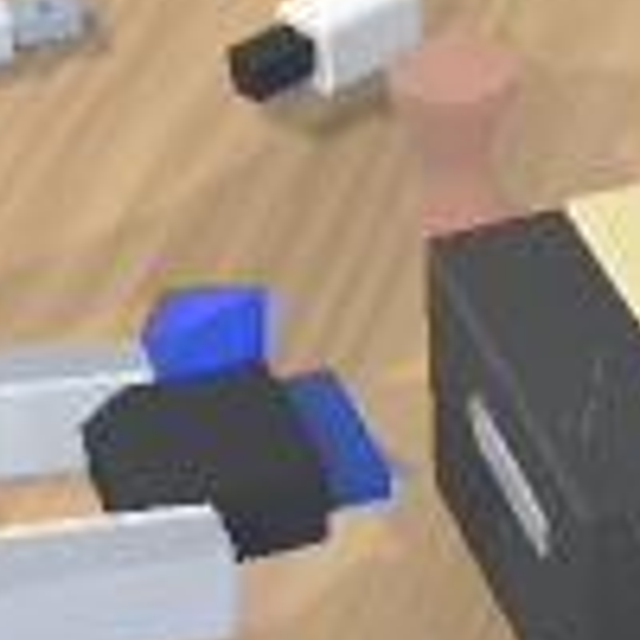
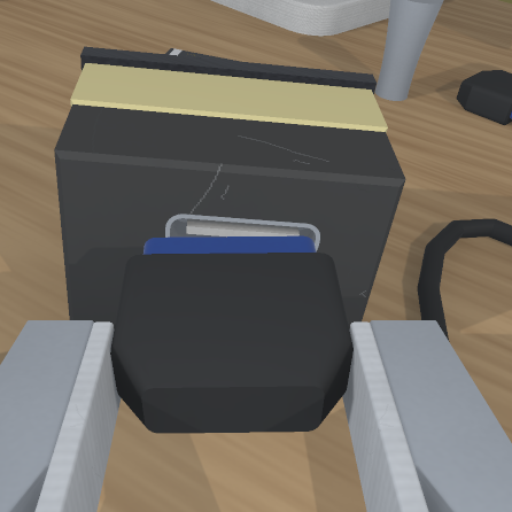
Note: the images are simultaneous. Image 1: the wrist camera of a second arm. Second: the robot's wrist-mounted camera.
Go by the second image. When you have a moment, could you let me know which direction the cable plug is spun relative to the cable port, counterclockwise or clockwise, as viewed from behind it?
Counterclockwise
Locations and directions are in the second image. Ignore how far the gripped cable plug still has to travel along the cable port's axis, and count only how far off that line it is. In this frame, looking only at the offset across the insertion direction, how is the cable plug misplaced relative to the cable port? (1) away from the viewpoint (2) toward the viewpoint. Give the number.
2
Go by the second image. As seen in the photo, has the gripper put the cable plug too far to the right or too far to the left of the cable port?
It has put it too far to the left.
